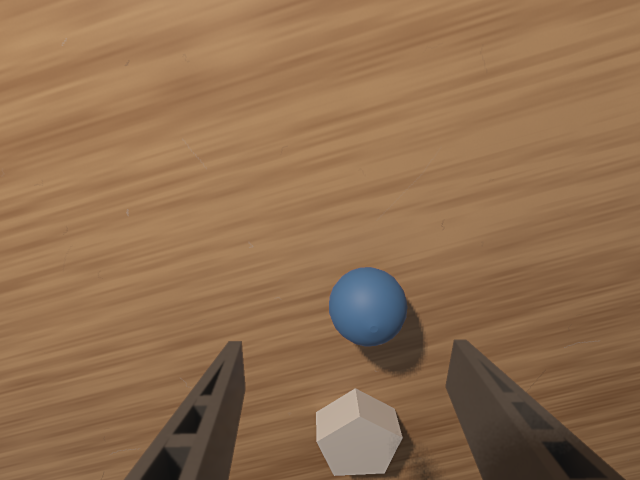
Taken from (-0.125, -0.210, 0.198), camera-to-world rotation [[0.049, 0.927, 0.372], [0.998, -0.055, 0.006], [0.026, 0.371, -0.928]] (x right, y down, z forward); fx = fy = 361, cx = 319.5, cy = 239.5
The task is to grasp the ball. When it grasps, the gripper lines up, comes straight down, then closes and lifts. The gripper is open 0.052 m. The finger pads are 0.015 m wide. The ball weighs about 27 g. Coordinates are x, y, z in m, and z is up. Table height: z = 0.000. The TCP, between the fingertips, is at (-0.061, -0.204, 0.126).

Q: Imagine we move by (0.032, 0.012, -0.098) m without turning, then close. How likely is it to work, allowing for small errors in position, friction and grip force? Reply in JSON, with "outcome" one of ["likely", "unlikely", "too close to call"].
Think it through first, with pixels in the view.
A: Open fingertips: (304, 285) and (400, 284)
Their height above the table: 0.028 m
Way in: a finger hits the ball at (401, 301).
Answer: {"outcome": "unlikely"}

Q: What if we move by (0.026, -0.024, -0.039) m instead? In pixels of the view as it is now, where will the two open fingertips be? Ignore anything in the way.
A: (207, 351) and (345, 350)

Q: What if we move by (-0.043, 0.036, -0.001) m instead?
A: (388, 186) and (630, 187)

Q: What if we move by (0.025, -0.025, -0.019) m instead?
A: (186, 390) and (346, 389)

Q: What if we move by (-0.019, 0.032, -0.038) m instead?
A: (352, 234) and (508, 234)

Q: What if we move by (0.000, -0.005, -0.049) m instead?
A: (251, 275) and (388, 275)

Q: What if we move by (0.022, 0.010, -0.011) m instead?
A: (291, 394) and (461, 393)
